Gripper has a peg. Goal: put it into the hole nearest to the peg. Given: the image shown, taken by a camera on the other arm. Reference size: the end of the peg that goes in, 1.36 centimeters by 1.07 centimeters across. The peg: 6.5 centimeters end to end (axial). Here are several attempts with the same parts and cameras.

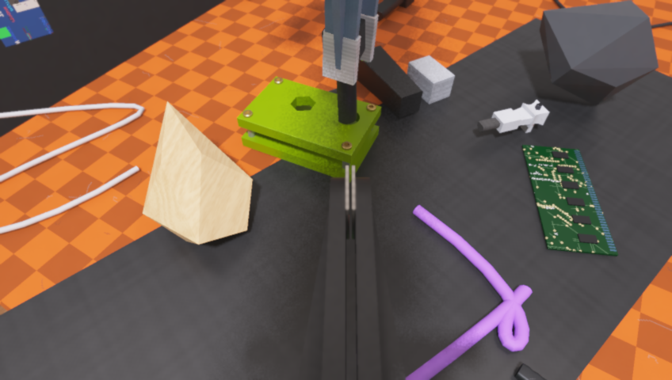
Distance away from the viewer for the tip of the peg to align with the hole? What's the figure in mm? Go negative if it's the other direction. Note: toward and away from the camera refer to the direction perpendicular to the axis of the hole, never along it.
2.0
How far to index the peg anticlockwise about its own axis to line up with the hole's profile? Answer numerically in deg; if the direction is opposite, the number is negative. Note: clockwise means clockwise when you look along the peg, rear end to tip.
-5
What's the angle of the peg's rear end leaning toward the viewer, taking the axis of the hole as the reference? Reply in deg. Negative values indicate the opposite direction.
-1
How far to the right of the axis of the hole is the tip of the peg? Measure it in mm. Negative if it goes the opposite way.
-1.0
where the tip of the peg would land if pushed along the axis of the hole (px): (346, 119)

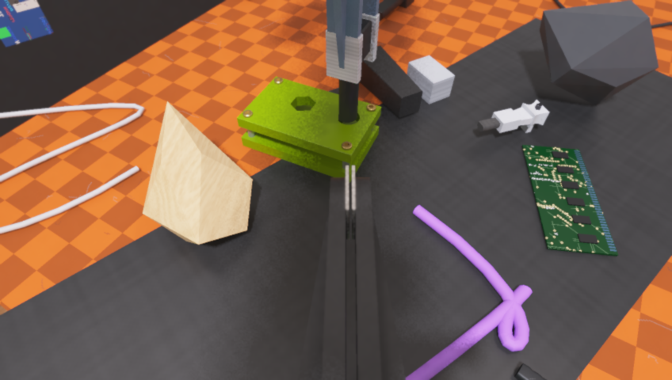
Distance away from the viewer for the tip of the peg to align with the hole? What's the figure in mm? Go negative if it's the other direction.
-0.4
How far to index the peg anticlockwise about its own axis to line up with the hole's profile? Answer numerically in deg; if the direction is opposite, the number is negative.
0
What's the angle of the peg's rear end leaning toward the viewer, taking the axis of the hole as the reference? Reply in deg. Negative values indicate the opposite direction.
0
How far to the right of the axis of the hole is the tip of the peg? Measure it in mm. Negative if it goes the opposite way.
-0.7
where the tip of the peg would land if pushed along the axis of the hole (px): (347, 116)

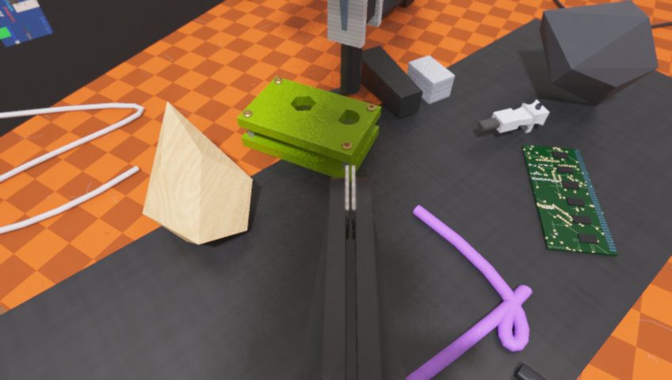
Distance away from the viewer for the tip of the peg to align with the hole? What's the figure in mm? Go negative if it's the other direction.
0.0
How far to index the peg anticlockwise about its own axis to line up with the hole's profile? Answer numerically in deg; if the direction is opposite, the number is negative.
0
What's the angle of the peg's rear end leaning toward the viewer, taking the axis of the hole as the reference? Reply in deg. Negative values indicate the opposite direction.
0
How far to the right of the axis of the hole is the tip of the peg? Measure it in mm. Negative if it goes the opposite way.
0.0
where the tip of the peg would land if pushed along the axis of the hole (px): (348, 117)

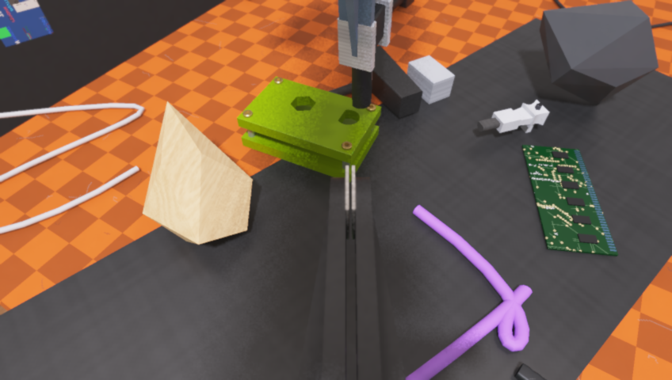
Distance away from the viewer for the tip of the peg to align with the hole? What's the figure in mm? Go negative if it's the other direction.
-3.4
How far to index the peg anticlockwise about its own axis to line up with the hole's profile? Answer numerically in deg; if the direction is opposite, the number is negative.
0
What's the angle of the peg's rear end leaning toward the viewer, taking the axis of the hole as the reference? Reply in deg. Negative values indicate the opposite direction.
5
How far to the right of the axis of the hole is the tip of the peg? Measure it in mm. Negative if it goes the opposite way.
7.8
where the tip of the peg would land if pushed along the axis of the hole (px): (360, 114)

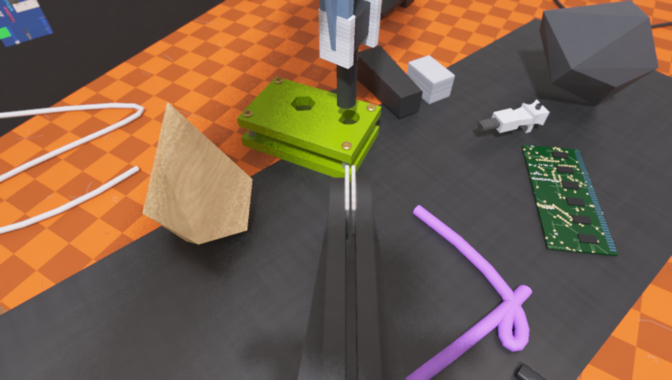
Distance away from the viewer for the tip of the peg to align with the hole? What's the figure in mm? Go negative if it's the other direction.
-1.4
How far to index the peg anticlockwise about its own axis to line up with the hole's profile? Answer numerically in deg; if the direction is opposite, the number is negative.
1
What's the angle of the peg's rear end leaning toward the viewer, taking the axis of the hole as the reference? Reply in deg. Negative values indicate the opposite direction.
1
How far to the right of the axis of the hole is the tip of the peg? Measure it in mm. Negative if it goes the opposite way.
-2.0
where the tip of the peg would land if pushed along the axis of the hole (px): (345, 115)

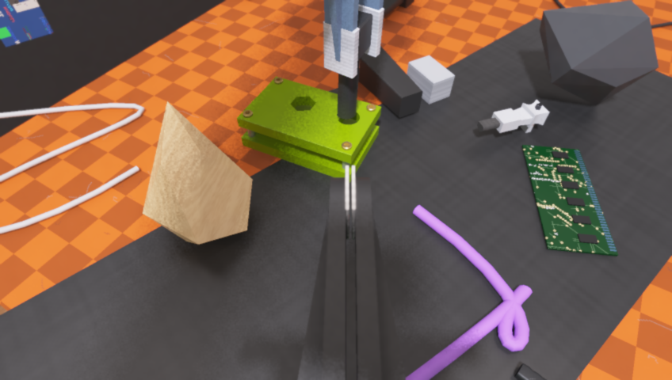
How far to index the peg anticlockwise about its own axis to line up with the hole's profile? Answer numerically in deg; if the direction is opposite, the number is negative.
0
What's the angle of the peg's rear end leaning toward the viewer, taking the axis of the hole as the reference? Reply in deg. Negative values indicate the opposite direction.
-3
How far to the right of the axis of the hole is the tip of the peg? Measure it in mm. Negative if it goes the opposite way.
-1.8
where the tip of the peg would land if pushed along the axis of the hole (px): (345, 117)

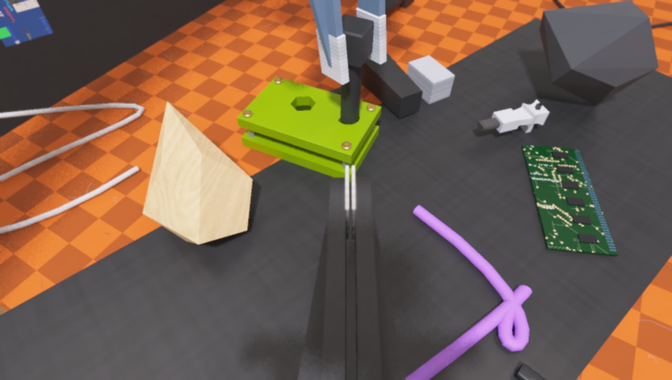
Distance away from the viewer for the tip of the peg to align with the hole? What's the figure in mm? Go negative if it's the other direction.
-0.5
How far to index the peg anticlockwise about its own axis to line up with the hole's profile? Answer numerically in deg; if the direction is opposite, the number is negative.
0
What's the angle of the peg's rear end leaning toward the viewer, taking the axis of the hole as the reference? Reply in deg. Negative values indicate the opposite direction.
0
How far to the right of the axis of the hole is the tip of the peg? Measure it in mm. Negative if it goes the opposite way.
0.5
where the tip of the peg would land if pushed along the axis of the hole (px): (349, 116)

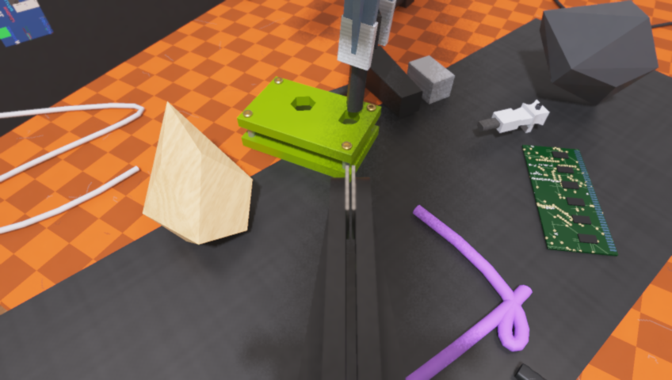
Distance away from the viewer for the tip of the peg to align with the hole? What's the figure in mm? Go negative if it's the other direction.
-6.8
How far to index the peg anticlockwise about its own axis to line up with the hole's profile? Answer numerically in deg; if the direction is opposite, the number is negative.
-27
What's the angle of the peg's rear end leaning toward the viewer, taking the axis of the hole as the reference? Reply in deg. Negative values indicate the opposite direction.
-8
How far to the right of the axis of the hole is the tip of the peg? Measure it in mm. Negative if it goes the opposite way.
2.6
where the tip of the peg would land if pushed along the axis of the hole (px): (352, 110)
